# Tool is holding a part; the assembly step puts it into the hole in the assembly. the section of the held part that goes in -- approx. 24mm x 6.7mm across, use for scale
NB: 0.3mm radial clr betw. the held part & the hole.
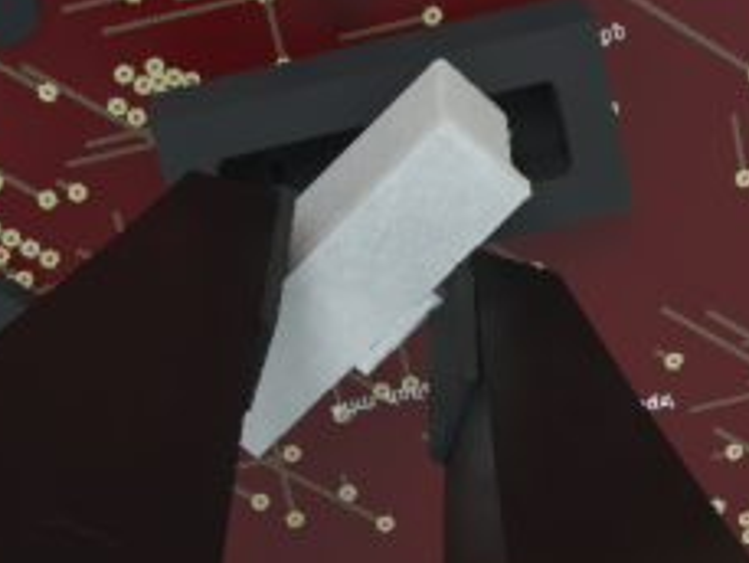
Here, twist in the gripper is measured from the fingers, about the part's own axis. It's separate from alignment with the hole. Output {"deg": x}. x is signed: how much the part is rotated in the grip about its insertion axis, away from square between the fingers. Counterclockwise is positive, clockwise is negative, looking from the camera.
{"deg": -26}

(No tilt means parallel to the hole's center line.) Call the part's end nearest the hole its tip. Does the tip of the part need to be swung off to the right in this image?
No.

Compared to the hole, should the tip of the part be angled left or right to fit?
Left.

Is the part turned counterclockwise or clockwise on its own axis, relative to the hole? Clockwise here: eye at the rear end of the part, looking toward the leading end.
Counterclockwise

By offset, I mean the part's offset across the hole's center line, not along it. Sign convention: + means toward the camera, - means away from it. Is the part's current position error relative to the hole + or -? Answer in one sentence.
The error is -.

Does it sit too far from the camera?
Yes.
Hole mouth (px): (395, 167)
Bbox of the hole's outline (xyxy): [213, 78, 574, 254]
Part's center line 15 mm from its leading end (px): (349, 291)
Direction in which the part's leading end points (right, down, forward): [0.00, -0.37, 0.93]
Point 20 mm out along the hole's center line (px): (423, 274)
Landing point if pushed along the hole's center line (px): (354, 196)
